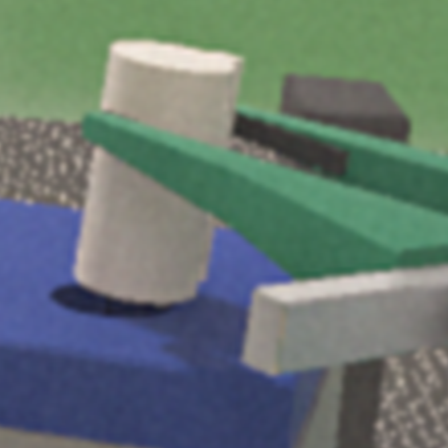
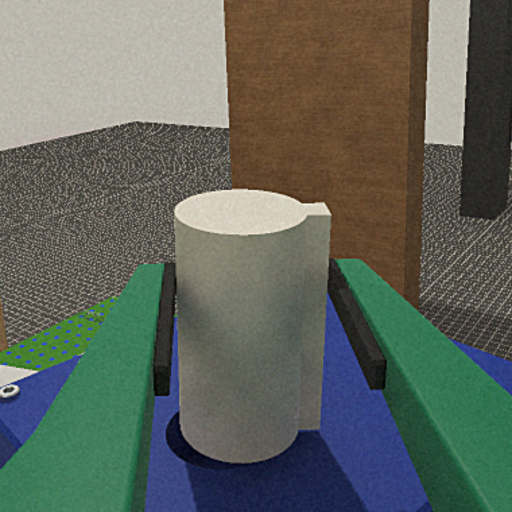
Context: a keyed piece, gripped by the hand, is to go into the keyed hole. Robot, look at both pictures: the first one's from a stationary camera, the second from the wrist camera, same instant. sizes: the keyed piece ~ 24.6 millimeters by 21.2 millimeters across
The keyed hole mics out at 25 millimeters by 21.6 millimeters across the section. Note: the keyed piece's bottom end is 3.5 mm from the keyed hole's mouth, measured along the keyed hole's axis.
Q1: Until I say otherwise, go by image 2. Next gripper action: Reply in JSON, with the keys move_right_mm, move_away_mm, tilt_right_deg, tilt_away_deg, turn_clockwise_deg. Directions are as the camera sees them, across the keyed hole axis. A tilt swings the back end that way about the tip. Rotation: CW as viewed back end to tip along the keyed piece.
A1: {"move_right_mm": -2.9, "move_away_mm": 2.5, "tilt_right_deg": -2, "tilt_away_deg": 3, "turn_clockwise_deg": -38}
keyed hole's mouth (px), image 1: (111, 299)
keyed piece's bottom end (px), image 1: (135, 282)
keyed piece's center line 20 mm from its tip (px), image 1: (154, 170)
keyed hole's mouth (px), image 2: (223, 429)
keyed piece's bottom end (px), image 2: (239, 420)
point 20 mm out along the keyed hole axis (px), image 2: (218, 330)
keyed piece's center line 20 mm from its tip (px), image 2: (239, 321)
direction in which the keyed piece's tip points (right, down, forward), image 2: [0.01, 0.95, 0.30]
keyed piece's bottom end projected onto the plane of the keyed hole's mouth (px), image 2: (239, 437)
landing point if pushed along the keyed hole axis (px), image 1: (133, 301)
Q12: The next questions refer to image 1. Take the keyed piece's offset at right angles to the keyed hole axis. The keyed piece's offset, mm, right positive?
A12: 3.8 mm
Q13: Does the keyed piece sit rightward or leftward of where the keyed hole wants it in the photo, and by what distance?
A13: Rightward, 3.8 mm
